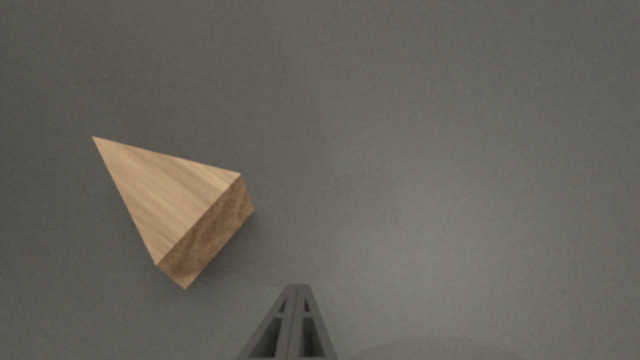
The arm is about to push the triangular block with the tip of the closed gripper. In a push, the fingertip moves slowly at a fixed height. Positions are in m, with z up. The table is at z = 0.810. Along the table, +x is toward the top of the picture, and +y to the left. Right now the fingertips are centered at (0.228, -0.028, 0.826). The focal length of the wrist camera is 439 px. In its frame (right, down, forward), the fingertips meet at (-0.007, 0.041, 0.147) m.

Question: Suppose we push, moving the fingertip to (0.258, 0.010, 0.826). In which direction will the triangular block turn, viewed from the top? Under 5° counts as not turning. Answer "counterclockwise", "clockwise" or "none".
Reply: none
